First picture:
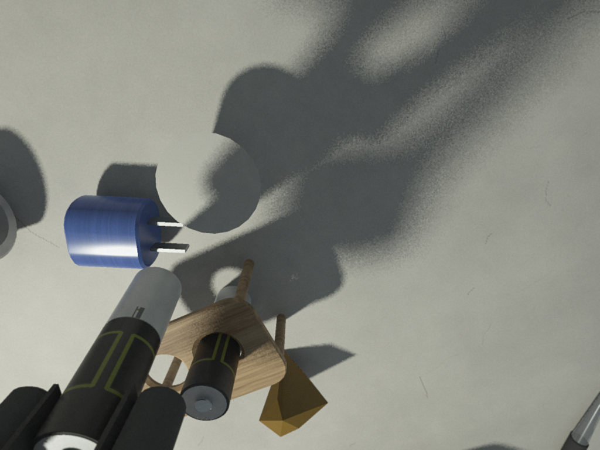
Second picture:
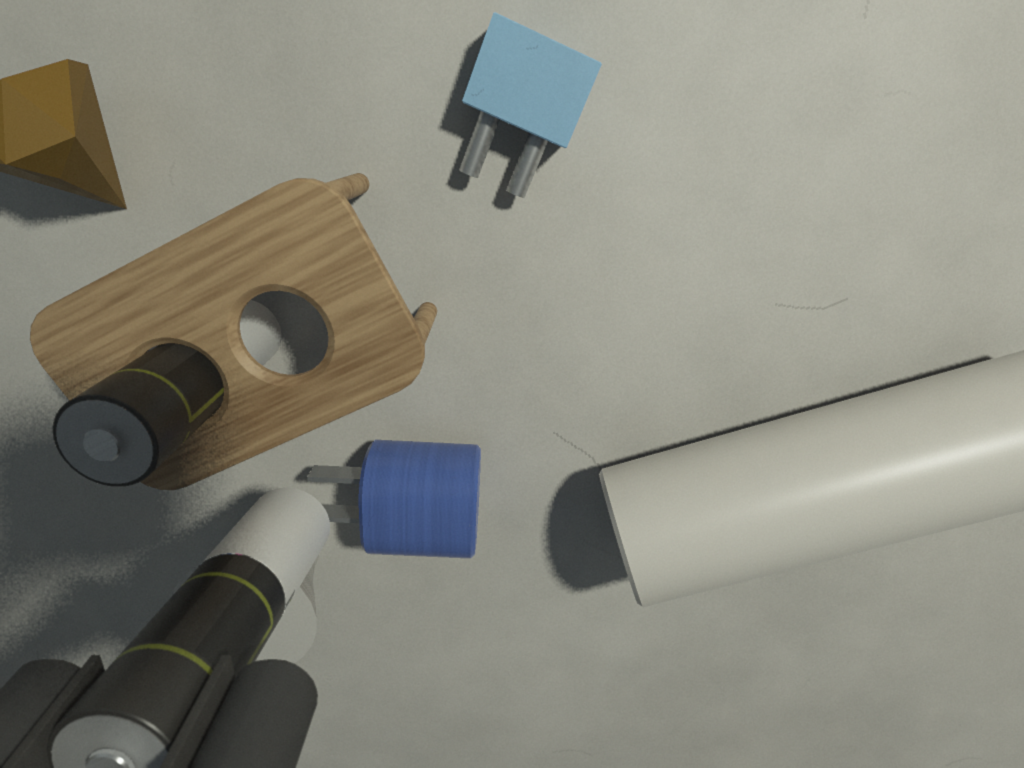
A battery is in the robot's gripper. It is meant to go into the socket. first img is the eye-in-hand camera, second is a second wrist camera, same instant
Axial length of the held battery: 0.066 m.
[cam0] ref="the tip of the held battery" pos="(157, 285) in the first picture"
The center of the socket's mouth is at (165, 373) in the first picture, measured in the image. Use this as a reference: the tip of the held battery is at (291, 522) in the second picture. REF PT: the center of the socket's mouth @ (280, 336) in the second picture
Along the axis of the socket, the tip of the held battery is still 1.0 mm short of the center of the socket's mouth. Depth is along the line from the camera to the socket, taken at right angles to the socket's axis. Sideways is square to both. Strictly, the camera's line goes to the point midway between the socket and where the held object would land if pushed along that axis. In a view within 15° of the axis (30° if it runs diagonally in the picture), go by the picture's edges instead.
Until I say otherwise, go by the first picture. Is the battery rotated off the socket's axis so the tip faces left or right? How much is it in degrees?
left, 4.3 degrees

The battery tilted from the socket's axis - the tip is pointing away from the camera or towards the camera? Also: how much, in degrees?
towards, 3.7 degrees

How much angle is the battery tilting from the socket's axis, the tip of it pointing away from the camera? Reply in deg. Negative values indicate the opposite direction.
-3.7

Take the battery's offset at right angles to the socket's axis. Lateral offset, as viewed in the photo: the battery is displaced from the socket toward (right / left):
Left

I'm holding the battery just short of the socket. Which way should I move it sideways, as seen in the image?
Right.

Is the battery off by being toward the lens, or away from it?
Toward the lens, 40.6 mm.

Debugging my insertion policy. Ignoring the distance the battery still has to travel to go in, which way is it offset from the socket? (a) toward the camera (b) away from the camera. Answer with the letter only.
a
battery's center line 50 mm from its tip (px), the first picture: (100, 400)
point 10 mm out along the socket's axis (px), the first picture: (157, 392)
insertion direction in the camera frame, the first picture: [0.00, -0.38, 0.93]
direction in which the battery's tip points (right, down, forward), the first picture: [-0.03, -0.46, 0.89]
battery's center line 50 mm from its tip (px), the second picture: (174, 682)
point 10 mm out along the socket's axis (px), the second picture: (263, 353)
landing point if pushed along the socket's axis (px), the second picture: (292, 520)
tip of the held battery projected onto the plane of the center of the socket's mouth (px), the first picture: (158, 284)
